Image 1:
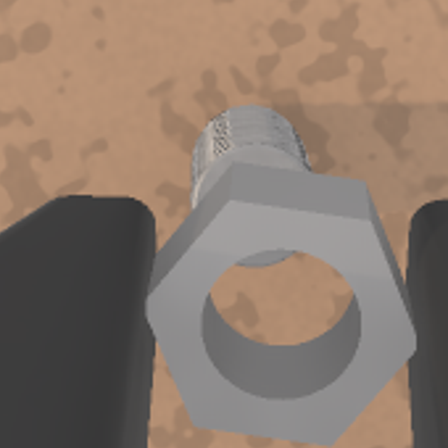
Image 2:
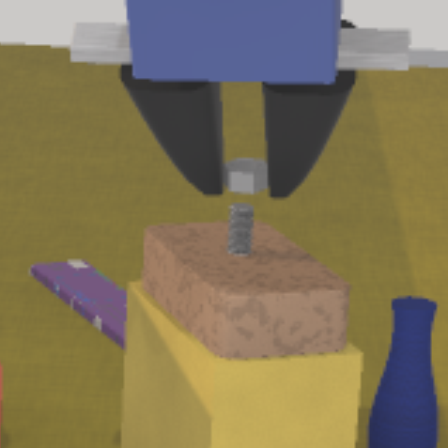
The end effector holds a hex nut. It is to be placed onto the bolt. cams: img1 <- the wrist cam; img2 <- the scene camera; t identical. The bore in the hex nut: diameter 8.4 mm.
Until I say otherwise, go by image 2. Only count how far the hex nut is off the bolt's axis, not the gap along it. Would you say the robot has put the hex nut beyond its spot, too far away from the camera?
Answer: No
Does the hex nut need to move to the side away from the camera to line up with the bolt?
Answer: Yes
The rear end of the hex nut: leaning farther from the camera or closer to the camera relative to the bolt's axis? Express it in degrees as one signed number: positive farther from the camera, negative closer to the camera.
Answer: -6
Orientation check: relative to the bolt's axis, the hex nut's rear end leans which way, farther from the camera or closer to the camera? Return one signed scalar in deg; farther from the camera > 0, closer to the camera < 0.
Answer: -6
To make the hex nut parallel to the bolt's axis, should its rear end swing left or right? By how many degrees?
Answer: 3 degrees right
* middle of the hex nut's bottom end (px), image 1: (281, 276)
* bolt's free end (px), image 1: (255, 206)
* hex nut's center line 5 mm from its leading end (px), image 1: (281, 311)
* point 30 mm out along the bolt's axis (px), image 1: (278, 367)
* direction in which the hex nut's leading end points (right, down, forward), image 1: [-0.01, -0.20, 0.98]
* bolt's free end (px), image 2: (241, 206)
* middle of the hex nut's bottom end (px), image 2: (246, 185)
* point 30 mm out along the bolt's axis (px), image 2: (247, 111)
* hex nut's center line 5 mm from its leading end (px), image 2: (246, 170)
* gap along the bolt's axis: 7 mm
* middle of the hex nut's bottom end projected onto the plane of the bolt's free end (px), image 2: (245, 208)
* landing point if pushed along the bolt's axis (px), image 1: (275, 244)
